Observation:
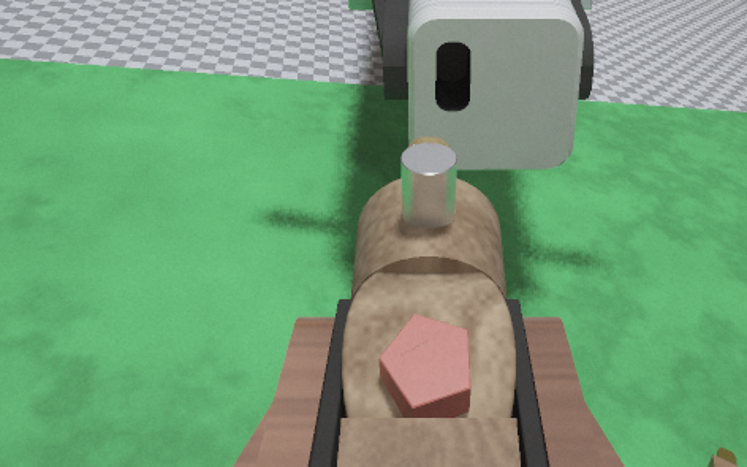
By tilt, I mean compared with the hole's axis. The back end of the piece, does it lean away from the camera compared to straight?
Yes

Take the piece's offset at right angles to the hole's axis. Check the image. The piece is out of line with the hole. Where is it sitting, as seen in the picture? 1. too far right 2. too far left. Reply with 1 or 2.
2

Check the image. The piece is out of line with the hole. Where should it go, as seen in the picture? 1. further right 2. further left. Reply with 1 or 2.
1

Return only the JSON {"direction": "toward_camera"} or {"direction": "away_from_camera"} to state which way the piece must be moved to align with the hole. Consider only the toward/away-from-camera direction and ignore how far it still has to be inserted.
{"direction": "away_from_camera"}

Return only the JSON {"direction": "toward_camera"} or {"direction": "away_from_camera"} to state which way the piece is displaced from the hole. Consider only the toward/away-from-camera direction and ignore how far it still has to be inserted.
{"direction": "toward_camera"}
